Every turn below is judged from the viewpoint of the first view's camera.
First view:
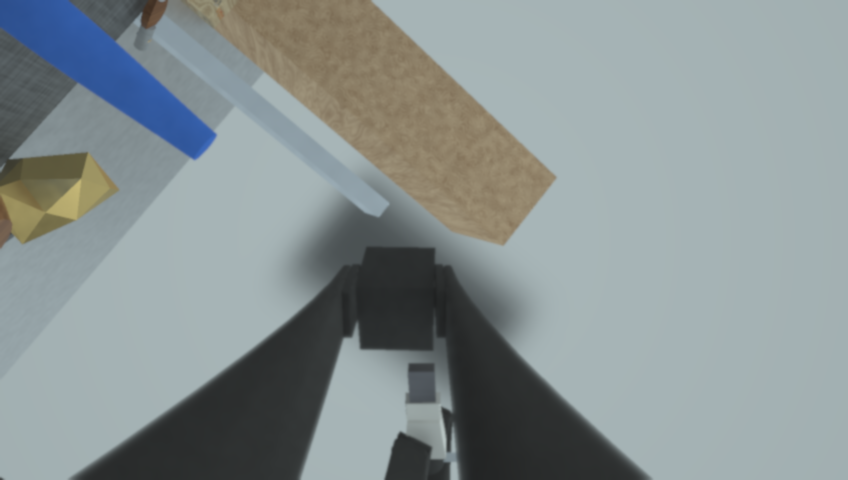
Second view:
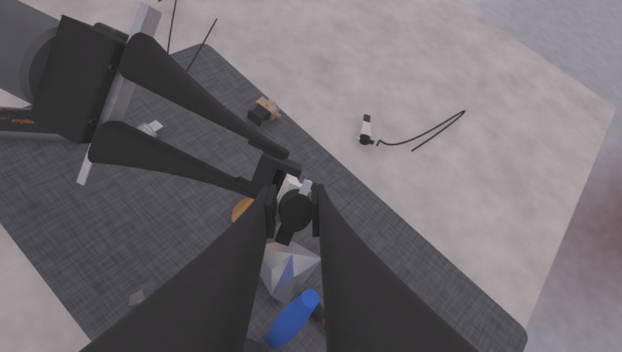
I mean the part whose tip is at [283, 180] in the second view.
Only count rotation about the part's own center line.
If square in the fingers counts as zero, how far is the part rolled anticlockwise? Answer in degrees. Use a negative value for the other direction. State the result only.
+25

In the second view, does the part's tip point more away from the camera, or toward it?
away
